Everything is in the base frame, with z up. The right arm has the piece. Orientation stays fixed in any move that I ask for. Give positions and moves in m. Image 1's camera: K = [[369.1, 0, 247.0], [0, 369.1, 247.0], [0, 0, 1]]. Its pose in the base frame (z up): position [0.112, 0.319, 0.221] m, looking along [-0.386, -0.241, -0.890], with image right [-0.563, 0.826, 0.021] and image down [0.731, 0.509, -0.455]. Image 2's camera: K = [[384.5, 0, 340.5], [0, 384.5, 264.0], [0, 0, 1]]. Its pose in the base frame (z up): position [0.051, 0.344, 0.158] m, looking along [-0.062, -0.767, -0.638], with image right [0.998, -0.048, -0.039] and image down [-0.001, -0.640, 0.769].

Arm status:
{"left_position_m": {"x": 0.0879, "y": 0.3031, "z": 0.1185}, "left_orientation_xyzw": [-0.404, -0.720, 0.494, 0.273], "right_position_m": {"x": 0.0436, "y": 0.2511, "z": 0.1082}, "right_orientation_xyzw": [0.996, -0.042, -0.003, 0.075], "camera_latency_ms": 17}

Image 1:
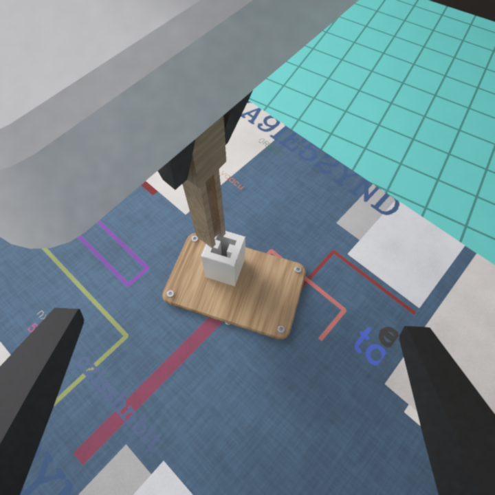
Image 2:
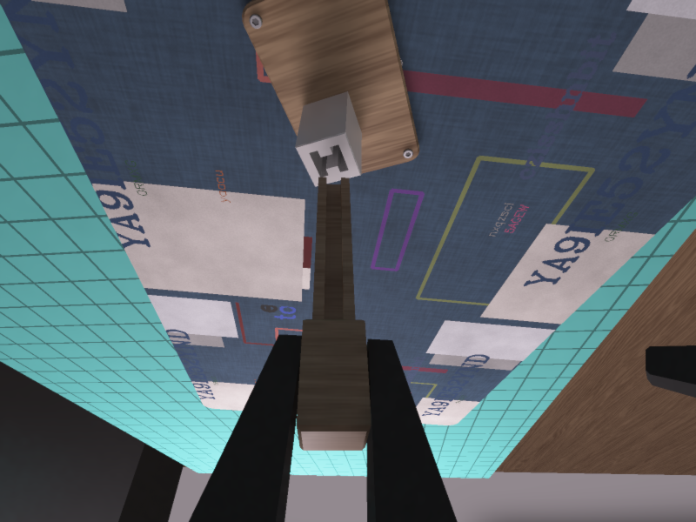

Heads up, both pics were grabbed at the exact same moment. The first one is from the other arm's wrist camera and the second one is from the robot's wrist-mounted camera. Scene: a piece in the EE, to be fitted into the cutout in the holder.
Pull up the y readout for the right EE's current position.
0.2511
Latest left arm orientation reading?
[-0.404, -0.720, 0.494, 0.273]
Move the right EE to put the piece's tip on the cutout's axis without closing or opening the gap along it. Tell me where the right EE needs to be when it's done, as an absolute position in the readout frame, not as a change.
{"x": 0.0420, "y": 0.2580, "z": 0.1082}
